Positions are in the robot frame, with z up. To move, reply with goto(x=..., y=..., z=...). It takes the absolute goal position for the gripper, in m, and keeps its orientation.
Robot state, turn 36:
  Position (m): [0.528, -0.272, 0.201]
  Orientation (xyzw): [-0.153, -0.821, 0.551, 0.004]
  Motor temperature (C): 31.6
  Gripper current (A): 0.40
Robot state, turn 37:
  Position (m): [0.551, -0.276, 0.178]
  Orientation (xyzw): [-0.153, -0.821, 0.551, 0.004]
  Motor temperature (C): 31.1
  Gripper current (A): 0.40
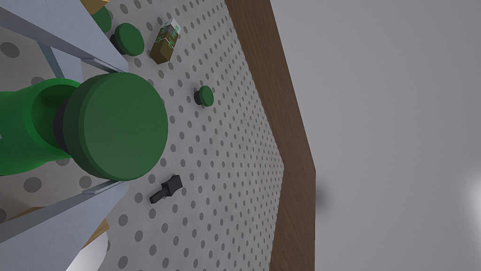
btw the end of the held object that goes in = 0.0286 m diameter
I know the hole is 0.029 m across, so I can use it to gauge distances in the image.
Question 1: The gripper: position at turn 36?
[0.528, -0.272, 0.201]

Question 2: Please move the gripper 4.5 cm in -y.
goto(x=0.551, y=-0.321, z=0.178)
